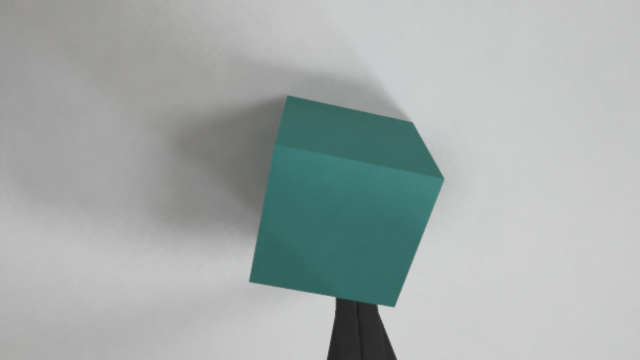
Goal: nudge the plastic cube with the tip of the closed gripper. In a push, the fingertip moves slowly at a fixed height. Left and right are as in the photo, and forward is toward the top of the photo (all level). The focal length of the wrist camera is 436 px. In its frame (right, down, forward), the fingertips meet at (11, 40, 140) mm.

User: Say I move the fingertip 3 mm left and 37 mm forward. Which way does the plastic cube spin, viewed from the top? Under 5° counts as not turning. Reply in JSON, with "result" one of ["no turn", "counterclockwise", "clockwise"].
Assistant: {"result": "counterclockwise"}
